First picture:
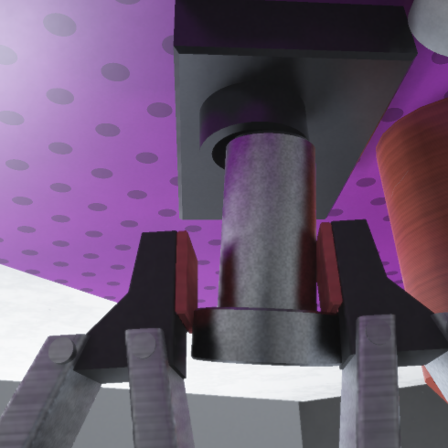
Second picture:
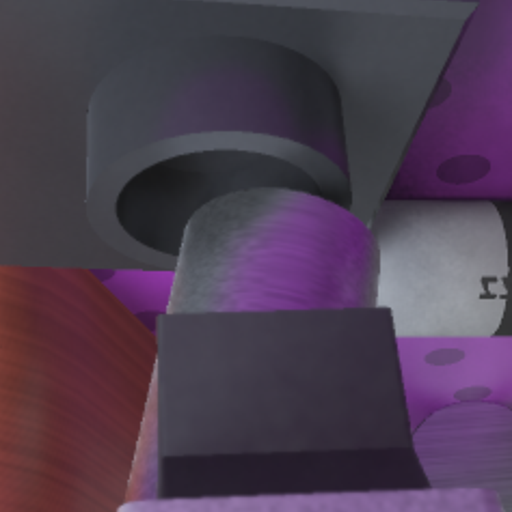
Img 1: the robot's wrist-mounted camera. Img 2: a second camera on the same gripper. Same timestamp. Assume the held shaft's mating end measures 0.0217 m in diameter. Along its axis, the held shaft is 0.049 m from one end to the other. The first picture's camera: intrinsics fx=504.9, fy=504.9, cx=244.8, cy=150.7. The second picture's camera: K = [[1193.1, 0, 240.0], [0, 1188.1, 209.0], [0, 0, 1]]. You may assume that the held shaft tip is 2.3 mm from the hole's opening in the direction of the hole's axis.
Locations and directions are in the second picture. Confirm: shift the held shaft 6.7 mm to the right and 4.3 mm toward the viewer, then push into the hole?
Not yet. That move goes the wrong way. Swing the held shaft's back end 11.0 degrees to the right and 6.2 degrees away from the viewer, pivoting on its leading end. Move the held shaft 6.7 mm to the left and 4.3 mm toward the viewer. Then guide it straight in.
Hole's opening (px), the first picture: (255, 153)
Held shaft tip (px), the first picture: (270, 145)
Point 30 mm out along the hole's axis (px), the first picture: (262, 265)
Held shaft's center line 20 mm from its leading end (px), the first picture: (268, 226)
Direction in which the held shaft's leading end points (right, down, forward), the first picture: [0.04, -0.94, 0.35]
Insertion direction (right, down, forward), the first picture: [-0.05, -0.85, 0.53]
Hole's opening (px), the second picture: (219, 208)
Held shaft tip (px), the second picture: (283, 242)
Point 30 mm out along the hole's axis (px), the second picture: (231, 475)
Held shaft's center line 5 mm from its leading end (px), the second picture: (277, 279)
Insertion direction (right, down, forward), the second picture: [-0.05, -0.85, 0.53]
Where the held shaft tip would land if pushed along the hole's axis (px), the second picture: (281, 225)
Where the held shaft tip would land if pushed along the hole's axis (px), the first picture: (270, 137)
